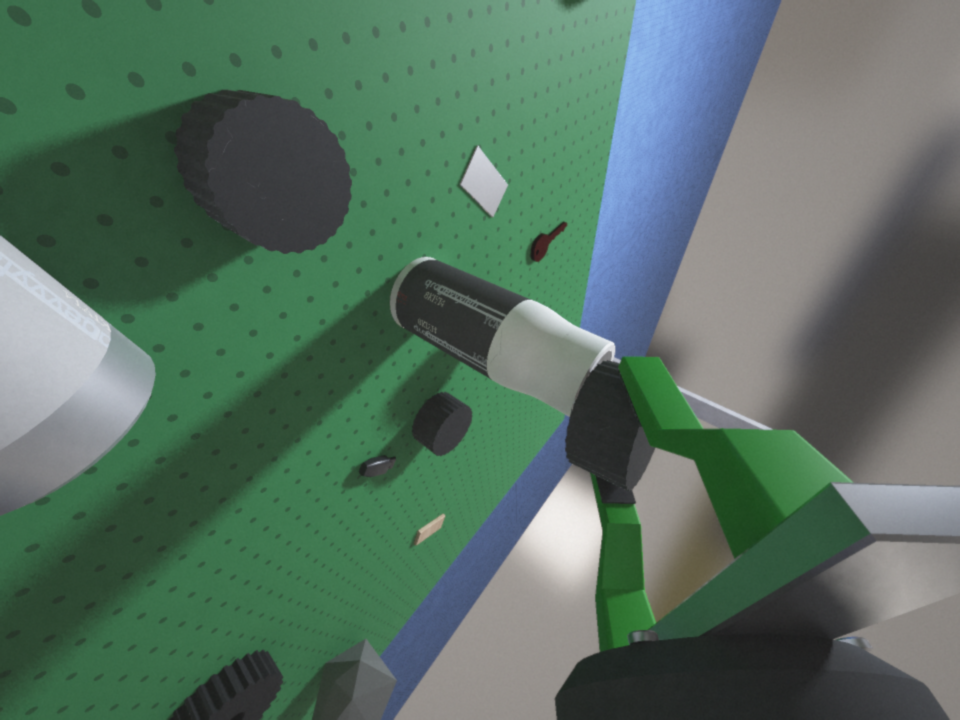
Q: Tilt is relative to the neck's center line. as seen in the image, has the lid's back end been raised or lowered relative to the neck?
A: it's been raised.
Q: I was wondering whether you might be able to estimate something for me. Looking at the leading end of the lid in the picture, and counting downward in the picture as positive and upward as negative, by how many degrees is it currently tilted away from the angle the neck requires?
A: +9°
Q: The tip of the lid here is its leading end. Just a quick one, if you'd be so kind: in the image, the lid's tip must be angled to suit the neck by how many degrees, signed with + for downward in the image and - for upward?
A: -9°
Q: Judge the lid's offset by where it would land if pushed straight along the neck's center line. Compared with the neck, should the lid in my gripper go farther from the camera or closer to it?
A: It should go farther from the camera.
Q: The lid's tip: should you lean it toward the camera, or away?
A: toward
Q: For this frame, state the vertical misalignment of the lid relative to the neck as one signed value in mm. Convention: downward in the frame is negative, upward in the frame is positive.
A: -10.2 mm
